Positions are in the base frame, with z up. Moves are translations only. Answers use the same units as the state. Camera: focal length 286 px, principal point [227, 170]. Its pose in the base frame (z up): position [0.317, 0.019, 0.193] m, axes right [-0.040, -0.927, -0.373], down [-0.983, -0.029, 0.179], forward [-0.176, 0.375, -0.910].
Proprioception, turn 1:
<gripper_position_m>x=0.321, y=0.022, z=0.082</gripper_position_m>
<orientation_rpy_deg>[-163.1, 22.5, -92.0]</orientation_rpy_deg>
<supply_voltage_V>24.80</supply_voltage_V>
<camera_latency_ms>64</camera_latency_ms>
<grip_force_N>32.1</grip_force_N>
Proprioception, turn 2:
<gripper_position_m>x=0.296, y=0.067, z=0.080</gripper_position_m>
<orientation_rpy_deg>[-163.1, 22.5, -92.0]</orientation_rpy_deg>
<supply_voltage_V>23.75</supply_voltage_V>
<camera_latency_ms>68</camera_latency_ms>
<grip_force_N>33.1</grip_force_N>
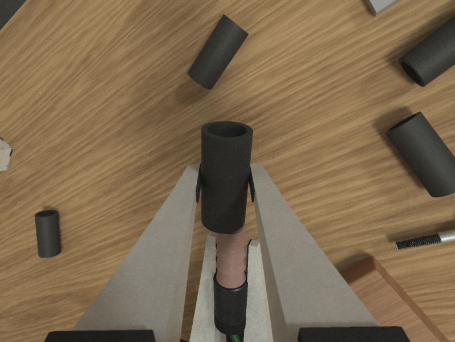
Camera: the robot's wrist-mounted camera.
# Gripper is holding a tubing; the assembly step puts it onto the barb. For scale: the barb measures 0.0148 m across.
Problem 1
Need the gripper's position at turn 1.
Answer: x=0.321, y=0.022, z=0.082

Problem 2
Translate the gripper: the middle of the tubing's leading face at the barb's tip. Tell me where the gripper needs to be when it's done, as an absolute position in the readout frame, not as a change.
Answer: x=0.292, y=0.064, z=0.077

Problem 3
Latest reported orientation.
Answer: [-163.1, 22.5, -92.0]
